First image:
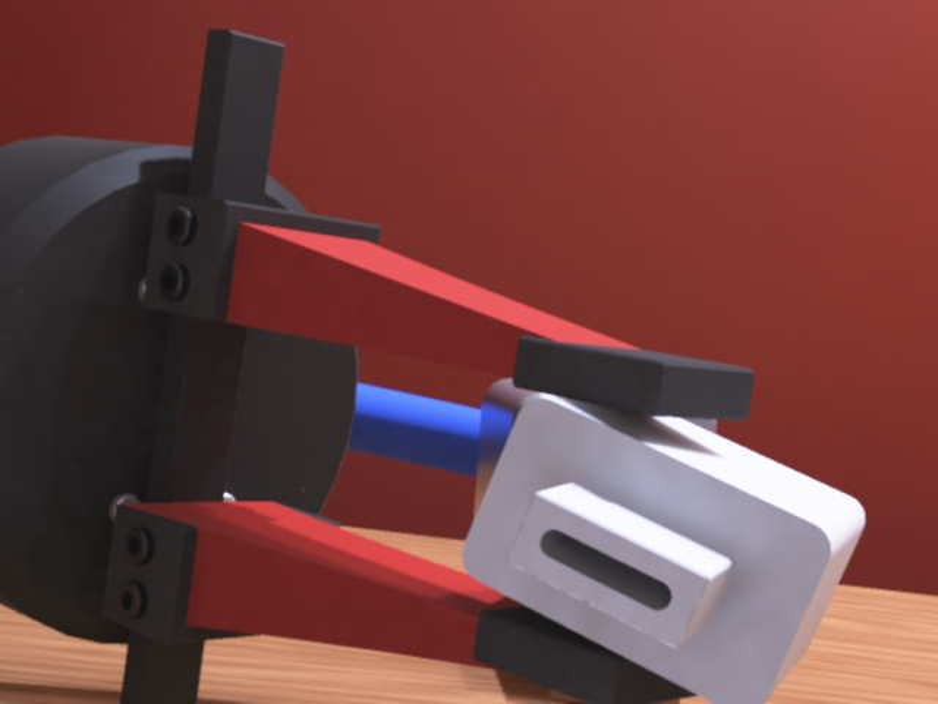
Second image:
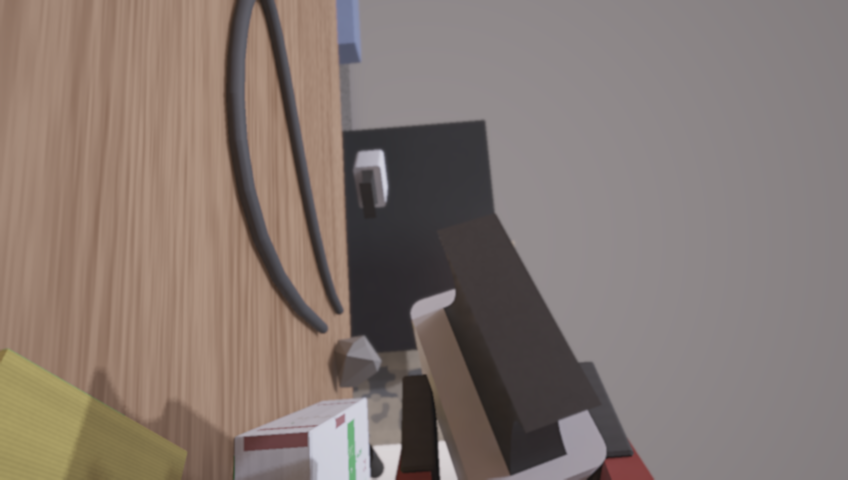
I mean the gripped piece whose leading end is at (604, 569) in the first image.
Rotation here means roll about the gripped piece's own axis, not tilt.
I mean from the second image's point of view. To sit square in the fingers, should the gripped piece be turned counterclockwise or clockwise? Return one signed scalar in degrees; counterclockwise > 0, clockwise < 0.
-15.0
